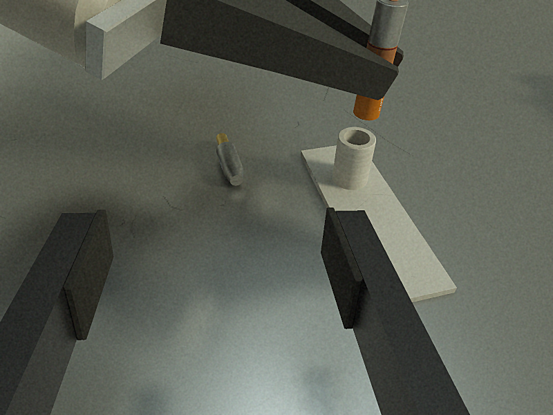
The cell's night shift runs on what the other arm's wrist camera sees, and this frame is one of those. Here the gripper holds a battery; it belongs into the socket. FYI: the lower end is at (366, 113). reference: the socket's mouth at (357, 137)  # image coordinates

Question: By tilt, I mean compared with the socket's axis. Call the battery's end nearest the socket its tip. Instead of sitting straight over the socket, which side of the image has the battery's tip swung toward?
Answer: Left
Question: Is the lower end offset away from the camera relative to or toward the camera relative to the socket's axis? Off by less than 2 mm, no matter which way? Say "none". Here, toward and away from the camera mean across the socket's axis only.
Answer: none
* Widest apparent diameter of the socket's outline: 26 px
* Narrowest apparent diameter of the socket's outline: 15 px
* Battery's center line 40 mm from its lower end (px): (390, 12)
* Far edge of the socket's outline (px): (358, 130)
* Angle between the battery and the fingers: 73°
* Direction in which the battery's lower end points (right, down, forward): [-0.06, 0.72, 0.70]
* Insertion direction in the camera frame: [-0.02, 0.72, 0.70]
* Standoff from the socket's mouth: 11.9 mm
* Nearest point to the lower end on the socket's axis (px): (361, 113)
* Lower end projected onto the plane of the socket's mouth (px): (361, 138)
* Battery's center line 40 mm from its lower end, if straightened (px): (385, 11)
